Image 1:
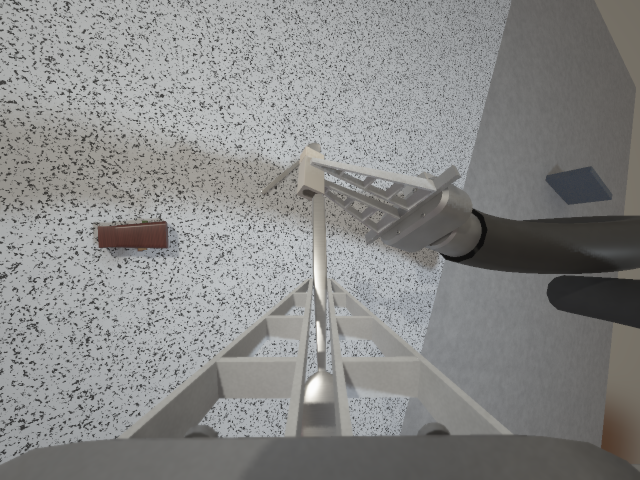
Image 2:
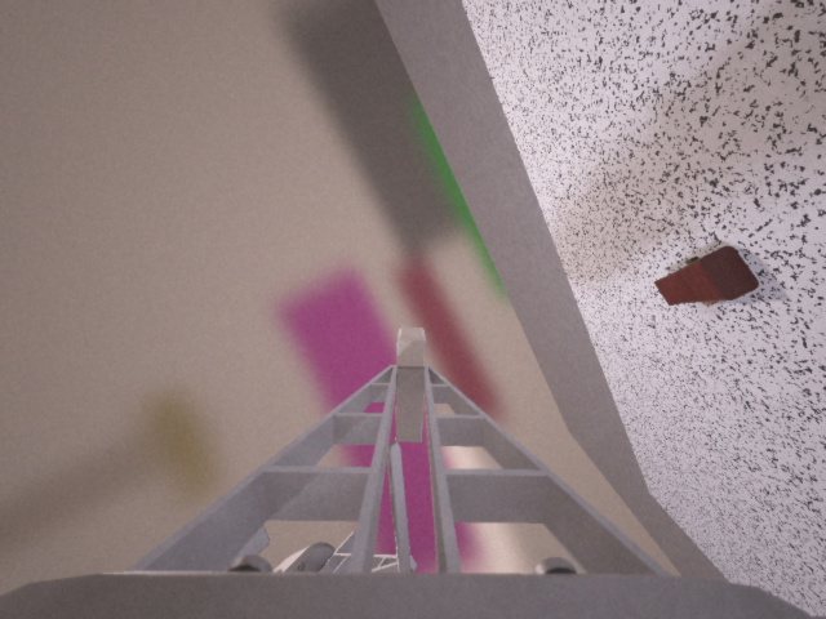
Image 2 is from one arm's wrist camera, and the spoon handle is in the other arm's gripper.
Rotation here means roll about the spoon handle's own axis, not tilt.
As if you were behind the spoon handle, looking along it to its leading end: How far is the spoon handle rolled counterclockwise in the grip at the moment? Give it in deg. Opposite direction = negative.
0
